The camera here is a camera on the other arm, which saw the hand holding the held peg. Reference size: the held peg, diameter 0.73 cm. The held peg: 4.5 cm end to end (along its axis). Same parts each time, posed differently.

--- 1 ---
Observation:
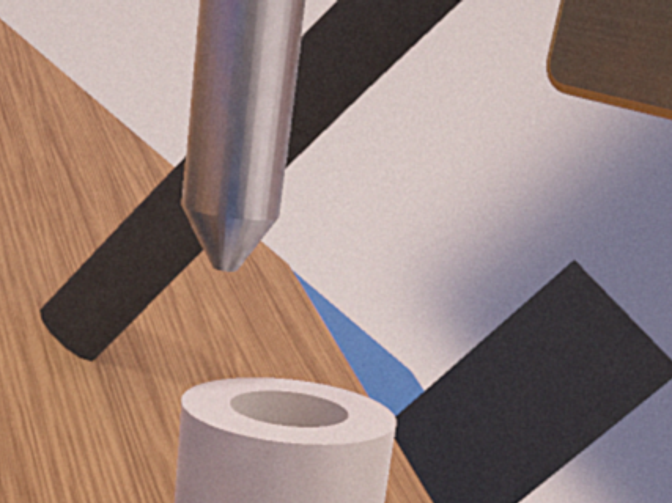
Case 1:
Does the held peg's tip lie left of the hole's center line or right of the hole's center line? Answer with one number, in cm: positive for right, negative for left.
-0.6

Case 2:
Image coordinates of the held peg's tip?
(224, 268)

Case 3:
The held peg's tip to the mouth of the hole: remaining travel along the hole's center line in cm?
1.0 cm

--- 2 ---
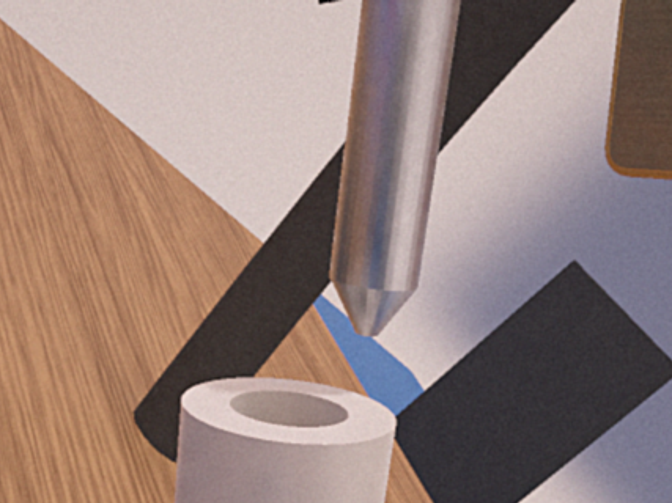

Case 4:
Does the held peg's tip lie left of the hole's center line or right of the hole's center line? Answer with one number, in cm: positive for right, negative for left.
0.5

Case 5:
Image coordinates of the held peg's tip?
(366, 333)

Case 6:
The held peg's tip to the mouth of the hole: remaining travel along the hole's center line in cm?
0.5 cm

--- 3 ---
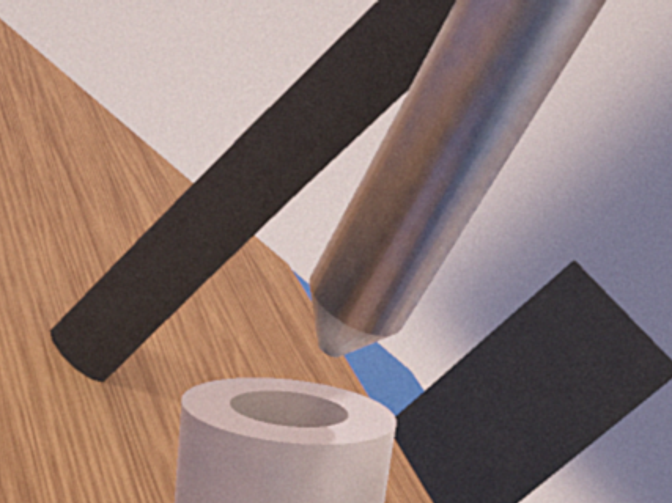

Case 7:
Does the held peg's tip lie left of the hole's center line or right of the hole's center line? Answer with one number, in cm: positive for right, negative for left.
0.2

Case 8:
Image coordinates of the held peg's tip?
(329, 348)

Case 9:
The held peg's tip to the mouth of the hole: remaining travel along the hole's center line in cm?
0.6 cm

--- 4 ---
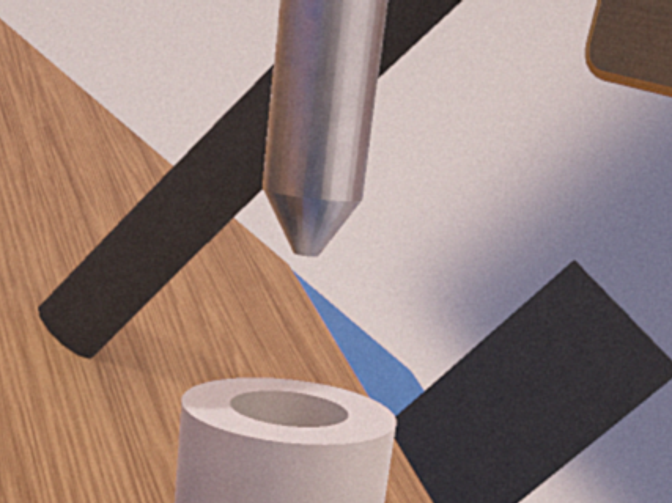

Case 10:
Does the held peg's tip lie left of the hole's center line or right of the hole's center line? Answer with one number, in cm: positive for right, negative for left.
0.0

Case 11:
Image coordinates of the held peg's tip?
(306, 254)

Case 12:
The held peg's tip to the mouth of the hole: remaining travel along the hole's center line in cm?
1.2 cm

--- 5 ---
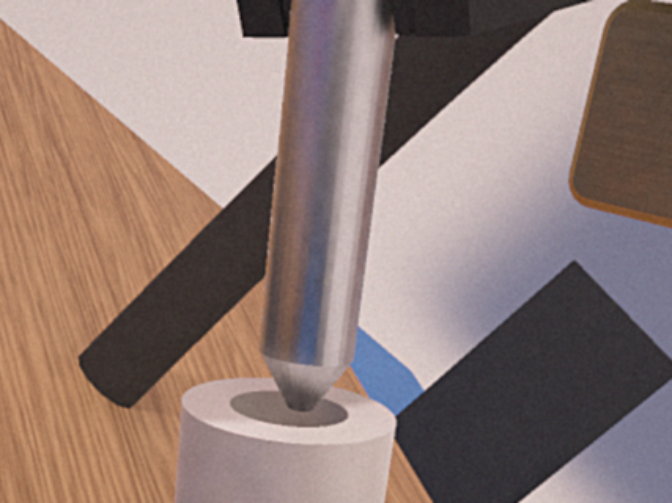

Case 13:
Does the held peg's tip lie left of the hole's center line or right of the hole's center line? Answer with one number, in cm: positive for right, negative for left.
0.1

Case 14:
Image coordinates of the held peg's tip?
(300, 408)

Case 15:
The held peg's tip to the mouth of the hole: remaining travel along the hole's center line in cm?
0.0 cm

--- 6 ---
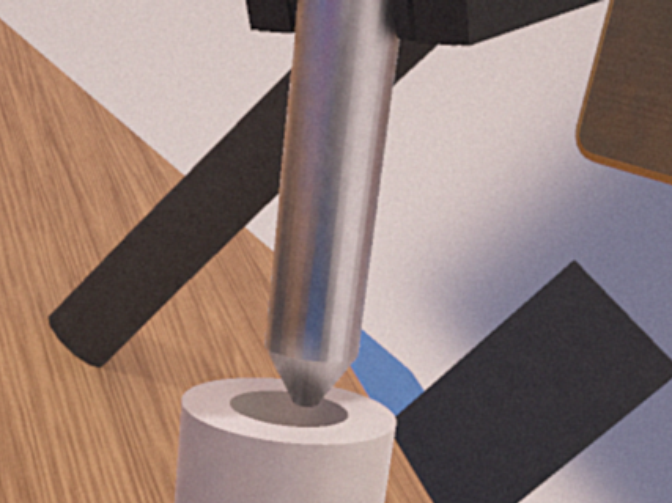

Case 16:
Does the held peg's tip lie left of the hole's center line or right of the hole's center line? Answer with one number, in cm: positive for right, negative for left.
0.1

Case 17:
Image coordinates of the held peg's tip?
(305, 403)

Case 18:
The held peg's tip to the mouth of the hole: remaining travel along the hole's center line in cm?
0.0 cm

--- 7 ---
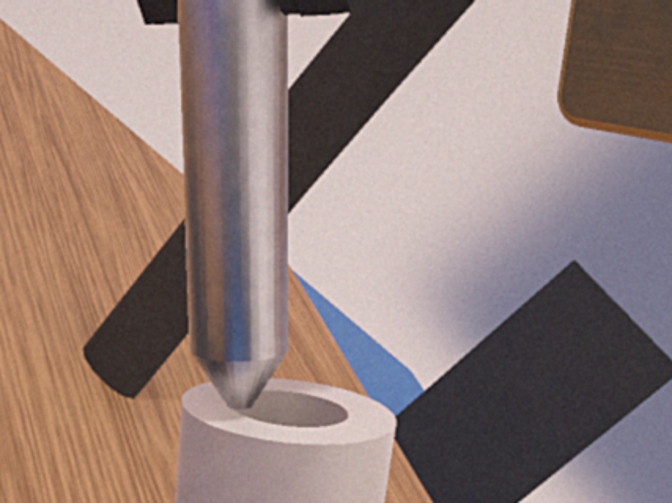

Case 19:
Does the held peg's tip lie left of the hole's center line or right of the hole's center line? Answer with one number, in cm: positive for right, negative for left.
-0.4

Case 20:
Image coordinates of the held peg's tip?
(240, 406)

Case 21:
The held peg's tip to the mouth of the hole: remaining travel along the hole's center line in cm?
0.0 cm

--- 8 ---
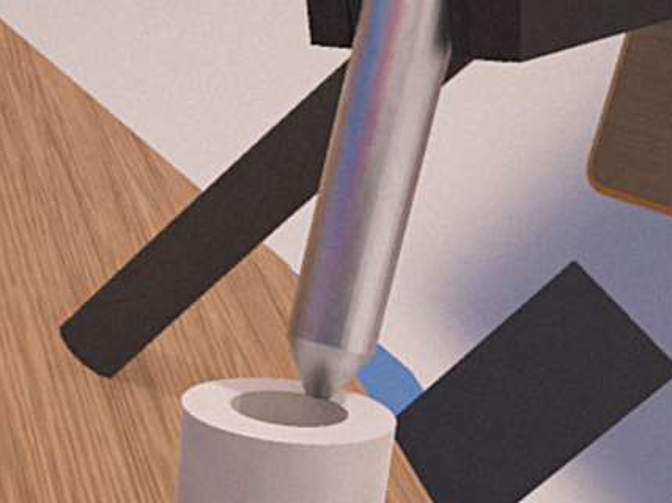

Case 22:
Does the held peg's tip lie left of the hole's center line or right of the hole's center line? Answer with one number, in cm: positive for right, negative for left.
0.2

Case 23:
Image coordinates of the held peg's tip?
(317, 397)

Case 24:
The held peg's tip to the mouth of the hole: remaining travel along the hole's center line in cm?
0.0 cm
